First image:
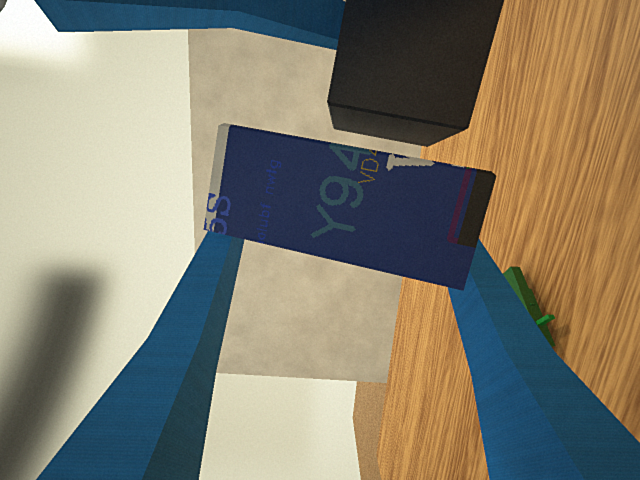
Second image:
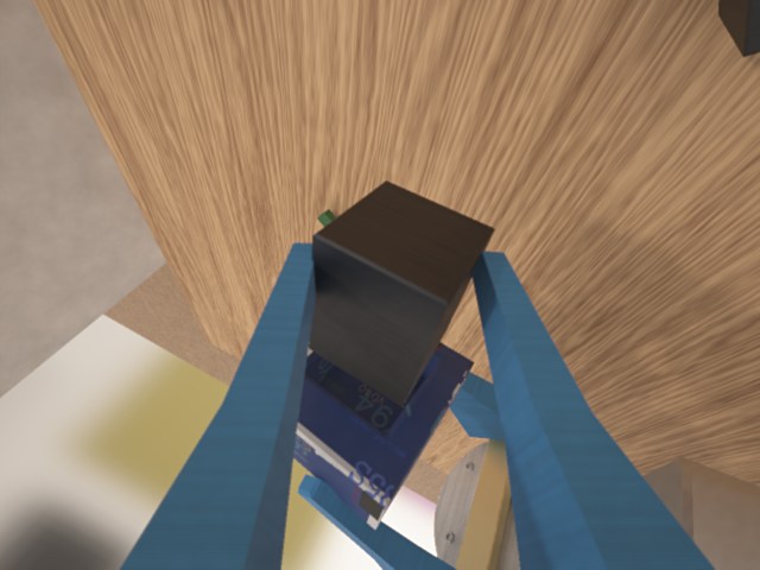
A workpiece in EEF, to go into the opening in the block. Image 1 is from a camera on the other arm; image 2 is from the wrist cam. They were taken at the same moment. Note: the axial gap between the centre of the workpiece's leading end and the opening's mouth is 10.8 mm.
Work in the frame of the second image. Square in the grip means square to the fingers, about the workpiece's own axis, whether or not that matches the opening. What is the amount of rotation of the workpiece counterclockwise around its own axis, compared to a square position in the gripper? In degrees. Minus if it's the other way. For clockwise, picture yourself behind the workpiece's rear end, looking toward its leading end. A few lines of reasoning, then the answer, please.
Across its leading end, its midline runs from (341, 317) to (424, 365)
Square in the fingers, that would run from (332, 336) to (428, 344)
So it's rolled about 30° clockwise
Answer: -30
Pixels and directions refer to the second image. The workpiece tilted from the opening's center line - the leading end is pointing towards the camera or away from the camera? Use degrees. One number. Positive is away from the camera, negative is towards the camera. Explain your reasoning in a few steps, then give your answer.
If it were straight, the workpiece would be seen about 38° from end-on
It's seen about 37° from end-on
Its rear end leans 38 - 37 = 1° towards the camera, so its leading end points away from the camera
Answer: 1
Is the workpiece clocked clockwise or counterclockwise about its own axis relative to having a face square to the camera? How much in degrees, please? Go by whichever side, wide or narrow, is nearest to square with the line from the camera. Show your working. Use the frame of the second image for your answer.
Across its leading end, its midline runs from (341, 317) to (424, 365)
Square to the camera, that would run from (334, 327) to (428, 354)
So it's rolled about 17° clockwise
Answer: Clockwise, 17°
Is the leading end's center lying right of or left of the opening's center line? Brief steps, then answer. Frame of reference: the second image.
Leading end at (381, 340), opening at (373, 362)
Gap along the axis ≈ 10.8 mm
Pushed straight in, it lands at (377, 359)
Its miss has a component of 3.0 px right
Scale that way ≈ 2.83 px/mm
Offset = 3.0 / 2.83 = 1.1 mm
Answer: Right
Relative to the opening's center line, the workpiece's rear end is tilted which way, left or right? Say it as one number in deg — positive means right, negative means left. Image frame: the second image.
2
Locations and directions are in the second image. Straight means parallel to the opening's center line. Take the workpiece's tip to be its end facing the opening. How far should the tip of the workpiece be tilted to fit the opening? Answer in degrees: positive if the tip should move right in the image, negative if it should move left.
+2°
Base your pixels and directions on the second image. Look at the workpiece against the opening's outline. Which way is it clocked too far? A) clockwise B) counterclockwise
B
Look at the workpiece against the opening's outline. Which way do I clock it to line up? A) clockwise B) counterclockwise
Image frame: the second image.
A
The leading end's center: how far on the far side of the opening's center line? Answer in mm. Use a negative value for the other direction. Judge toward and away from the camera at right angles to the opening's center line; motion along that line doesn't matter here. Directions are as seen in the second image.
1.9
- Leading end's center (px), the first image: (386, 129)
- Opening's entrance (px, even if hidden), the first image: (371, 165)
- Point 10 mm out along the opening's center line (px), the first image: (378, 131)
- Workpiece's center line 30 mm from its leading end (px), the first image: (412, 15)
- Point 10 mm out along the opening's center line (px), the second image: (376, 346)
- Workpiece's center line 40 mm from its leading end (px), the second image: (406, 249)
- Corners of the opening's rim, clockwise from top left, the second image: (301, 368), (363, 310), (439, 357), (386, 432)
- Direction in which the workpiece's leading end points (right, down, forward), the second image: [-0.16, 0.69, 0.70]
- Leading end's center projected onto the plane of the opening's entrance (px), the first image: (378, 167)
